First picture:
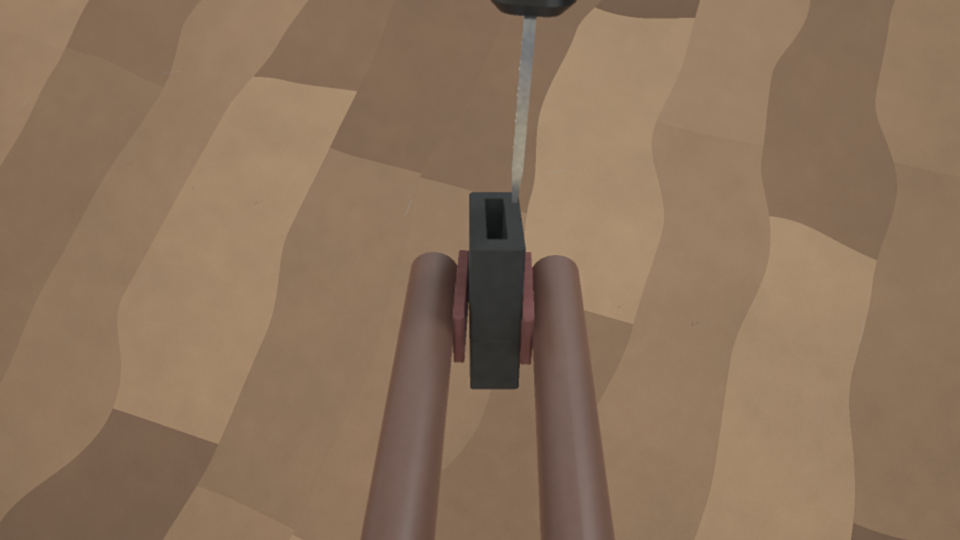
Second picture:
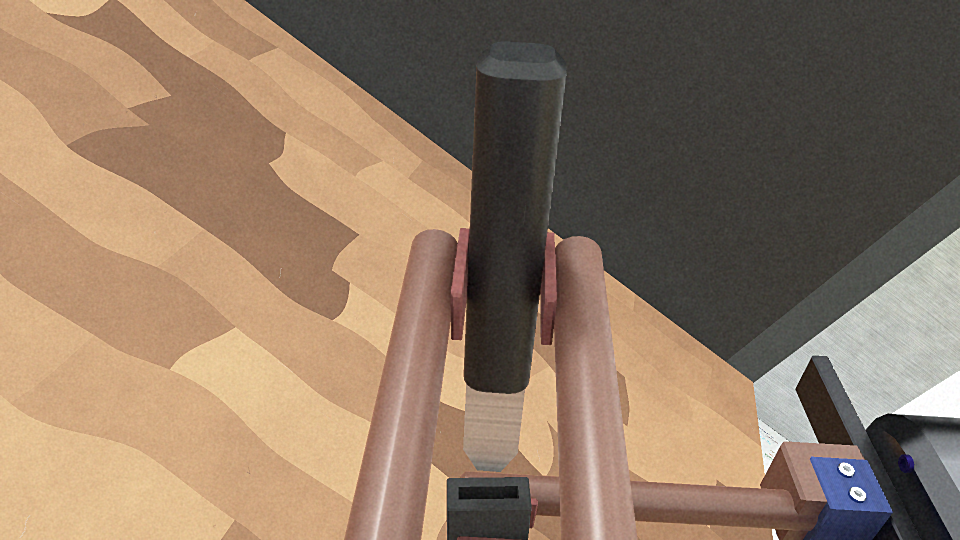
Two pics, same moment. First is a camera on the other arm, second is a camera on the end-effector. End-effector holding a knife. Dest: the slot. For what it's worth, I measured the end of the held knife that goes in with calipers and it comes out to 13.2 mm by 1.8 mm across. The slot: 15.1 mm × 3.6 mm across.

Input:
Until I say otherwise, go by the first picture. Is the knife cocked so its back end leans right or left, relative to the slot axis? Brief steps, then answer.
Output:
Leading end at [515, 194]
30 mm back along its center line: [529, 21]
If it were straight, that would be at [522, 19]
The difference has a component of 7.2 px right
At about 6.55 px/mm, that's 7.2 / 6.55 = 1.1 mm
Its back end leans asin(1.1 / 30) = 2° that way, so its leading end points left
So: Right

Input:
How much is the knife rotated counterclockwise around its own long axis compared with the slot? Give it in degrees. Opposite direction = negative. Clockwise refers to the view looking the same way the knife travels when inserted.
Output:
-5

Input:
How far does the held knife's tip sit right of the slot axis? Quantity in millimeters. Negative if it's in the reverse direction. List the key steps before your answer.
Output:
Leading end at [515, 194], slot at [495, 217]
Gap along the axis ≈ 4.8 mm
Pushed straight in, it lands at [514, 218]
Its miss has a component of 18.6 px right
Scale that way ≈ 5.52 px/mm
Offset = 18.6 / 5.52 = 3.4 mm
So: +3.4
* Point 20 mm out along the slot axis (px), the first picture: [498, 111]
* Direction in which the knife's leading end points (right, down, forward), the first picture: [-0.04, 0.81, 0.59]
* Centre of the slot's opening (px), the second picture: [488, 492]
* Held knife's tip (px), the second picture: [488, 469]
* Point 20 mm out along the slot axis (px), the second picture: [490, 442]
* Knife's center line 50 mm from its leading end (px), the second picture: [501, 315]
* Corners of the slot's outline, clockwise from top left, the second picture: [458, 486], [517, 486], [519, 498], [458, 499]
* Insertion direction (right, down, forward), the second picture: [-0.01, 0.78, 0.63]
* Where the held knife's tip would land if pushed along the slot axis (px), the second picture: [488, 481]

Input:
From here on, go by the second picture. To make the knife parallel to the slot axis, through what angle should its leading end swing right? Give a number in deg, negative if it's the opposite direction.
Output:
+1
